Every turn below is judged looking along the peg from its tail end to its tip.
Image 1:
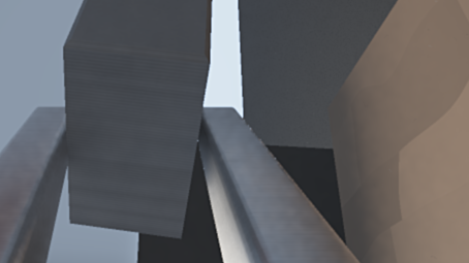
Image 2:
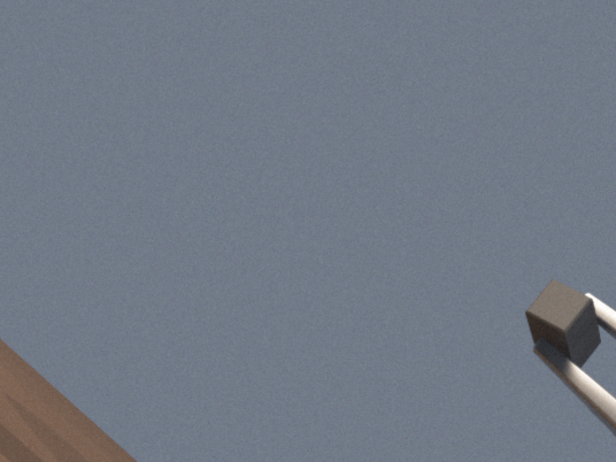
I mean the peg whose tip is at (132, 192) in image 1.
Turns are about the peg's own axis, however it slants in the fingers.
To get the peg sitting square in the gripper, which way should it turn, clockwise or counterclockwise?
counterclockwise
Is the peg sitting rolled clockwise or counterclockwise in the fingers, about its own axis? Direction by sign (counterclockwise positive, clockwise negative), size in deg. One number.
-7
